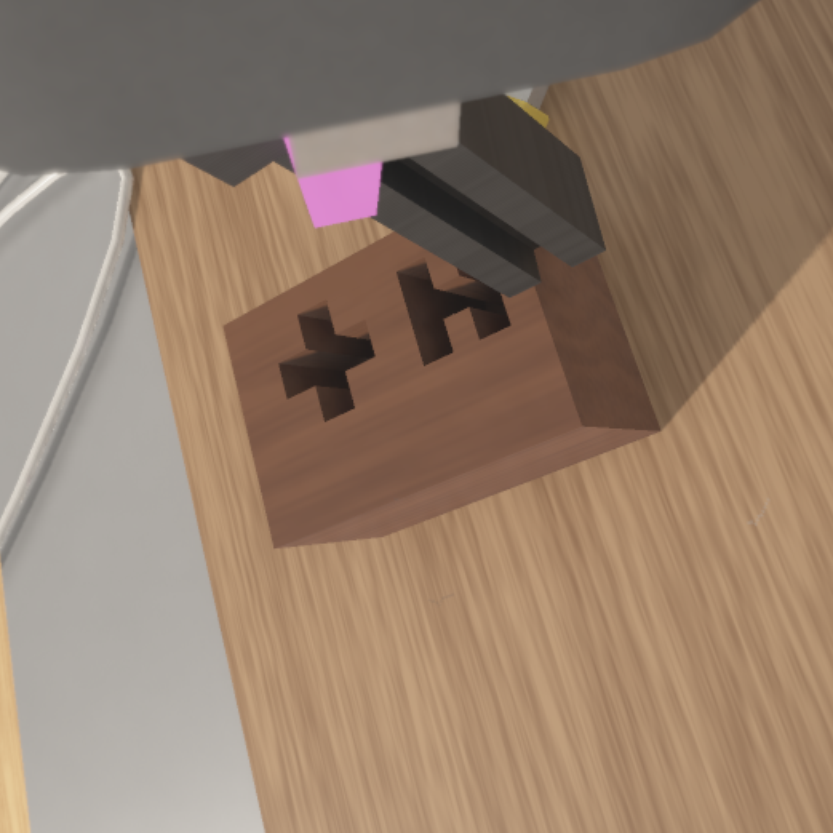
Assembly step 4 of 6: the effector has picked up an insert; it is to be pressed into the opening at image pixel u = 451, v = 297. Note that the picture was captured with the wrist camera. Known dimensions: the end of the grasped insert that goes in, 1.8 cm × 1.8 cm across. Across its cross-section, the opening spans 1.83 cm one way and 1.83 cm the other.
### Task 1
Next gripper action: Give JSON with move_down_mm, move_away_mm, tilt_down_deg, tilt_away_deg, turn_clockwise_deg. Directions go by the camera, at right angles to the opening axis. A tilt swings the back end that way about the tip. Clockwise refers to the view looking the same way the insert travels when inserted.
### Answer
{"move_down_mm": 15.9, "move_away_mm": 14.9, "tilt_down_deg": 9, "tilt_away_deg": -9, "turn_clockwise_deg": 0}

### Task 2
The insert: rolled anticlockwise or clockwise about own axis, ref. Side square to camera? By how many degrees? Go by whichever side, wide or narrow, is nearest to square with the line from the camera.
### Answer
Clockwise, 34°

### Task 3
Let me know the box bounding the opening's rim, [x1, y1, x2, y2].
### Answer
[399, 228, 507, 366]

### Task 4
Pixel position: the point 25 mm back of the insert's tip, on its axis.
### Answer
(454, 164)

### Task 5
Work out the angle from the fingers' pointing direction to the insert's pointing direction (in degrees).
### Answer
37°

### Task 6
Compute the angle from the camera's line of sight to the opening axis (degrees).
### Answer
33°

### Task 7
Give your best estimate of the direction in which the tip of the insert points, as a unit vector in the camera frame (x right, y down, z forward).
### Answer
[0.60, 0.31, 0.73]

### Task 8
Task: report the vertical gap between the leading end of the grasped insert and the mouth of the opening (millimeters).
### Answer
3 mm

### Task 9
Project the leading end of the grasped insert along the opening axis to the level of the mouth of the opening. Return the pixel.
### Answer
(553, 231)
